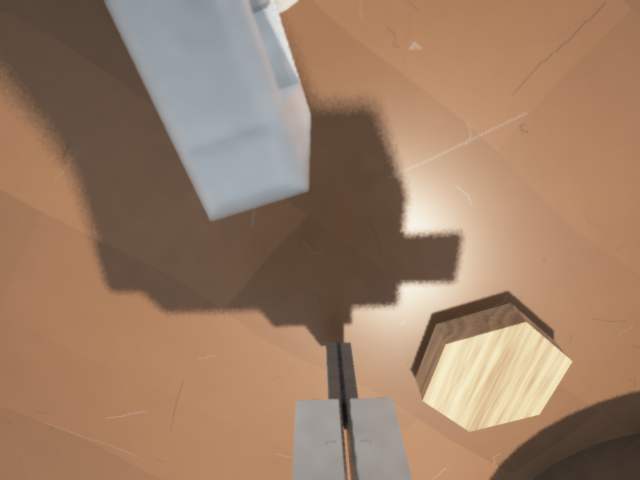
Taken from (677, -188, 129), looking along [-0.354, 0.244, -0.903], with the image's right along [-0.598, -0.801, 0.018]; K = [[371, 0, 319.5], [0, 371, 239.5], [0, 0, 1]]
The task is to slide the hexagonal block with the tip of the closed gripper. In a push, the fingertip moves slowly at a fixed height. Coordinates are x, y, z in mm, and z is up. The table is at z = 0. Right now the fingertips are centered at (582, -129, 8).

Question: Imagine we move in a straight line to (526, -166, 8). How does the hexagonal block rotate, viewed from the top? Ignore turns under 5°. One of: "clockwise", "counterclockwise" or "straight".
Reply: counterclockwise

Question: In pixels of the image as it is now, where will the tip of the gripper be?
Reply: (476, 390)

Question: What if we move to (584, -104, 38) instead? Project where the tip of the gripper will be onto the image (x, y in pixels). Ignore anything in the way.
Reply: (282, 441)

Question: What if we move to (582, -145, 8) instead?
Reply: (368, 336)

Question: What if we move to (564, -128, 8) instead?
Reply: (359, 380)
